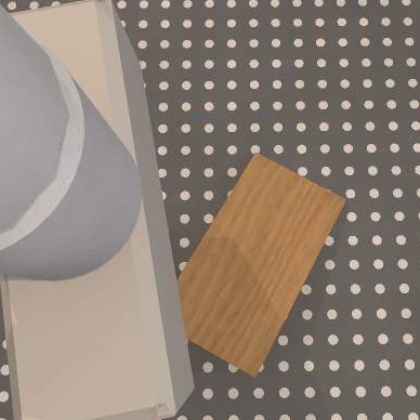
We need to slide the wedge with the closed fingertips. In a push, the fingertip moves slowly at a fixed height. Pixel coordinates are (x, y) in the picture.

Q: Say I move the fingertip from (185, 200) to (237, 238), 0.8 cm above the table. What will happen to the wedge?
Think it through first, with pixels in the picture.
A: In the picture, it goes mostly right.
The center of mass is at (243, 279).
The push's line passes above the center of mass.
Pushing right, above the center of mass, turns it clockwise.
Answer: It slides, and turns clockwise by about 20° (seen from above).
